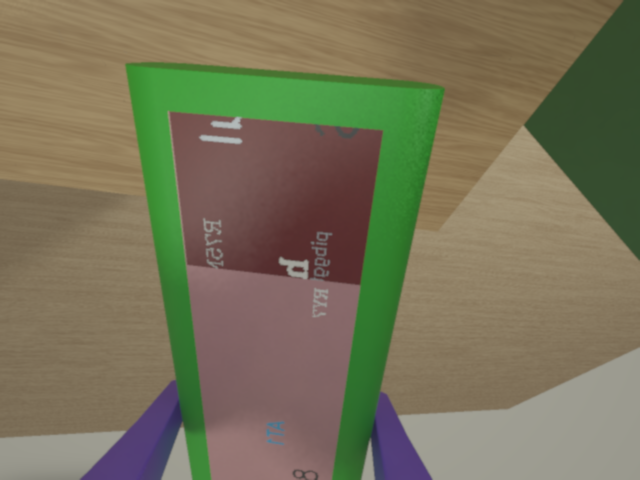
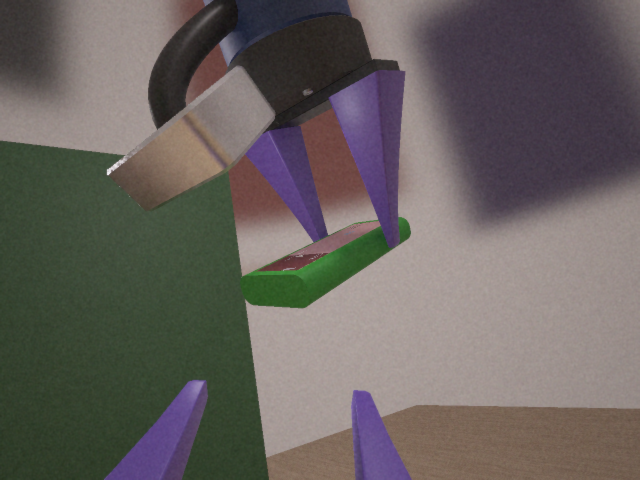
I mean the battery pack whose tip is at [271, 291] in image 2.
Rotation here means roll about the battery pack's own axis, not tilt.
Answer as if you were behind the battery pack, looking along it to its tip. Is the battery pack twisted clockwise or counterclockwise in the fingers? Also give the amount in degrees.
5° counterclockwise
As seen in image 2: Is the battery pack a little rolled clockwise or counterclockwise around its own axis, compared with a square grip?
Clockwise
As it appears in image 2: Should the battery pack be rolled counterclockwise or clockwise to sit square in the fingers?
Counterclockwise
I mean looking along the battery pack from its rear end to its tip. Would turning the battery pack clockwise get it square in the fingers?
Yes
